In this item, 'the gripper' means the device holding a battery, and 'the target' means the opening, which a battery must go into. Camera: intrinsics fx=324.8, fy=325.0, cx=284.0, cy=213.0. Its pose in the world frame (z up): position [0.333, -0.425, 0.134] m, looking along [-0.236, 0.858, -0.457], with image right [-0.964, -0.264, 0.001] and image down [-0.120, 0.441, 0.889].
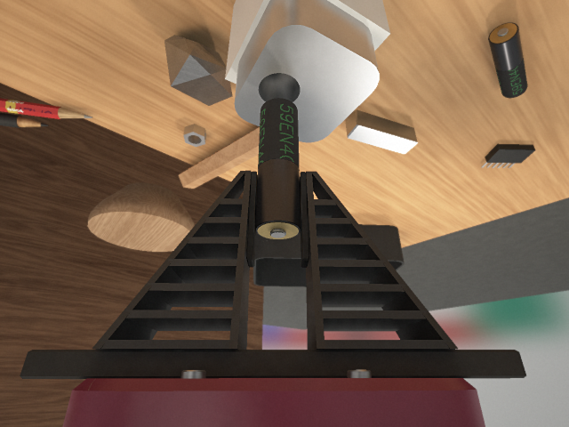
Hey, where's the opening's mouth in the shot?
(279, 90)
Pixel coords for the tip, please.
(279, 111)
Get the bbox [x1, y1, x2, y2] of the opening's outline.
[258, 73, 300, 106]
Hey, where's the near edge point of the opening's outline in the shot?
(279, 73)
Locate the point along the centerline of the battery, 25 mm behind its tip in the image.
(278, 165)
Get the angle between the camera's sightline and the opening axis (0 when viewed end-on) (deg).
42.1
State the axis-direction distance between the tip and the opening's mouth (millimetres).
9
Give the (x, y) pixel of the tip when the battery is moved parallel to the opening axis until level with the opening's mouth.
(279, 94)
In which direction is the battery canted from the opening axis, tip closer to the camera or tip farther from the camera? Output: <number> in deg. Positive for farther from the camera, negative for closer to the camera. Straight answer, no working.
0.0
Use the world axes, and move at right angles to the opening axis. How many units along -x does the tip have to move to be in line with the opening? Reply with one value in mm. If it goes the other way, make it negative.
0
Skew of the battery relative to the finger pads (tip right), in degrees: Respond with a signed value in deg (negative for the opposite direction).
0.0
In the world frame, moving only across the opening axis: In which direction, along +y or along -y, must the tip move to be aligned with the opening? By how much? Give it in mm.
2 mm -y
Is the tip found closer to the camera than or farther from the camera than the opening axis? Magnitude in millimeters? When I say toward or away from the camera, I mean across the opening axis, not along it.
2 mm farther
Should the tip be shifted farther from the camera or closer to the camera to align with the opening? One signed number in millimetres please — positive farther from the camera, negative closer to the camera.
-2
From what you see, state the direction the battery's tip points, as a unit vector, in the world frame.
[0.00, 0.00, -1.00]
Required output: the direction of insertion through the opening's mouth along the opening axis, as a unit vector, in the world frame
[0.00, 0.00, -1.00]
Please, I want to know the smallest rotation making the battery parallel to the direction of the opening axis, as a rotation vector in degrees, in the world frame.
[0, 0, 0]
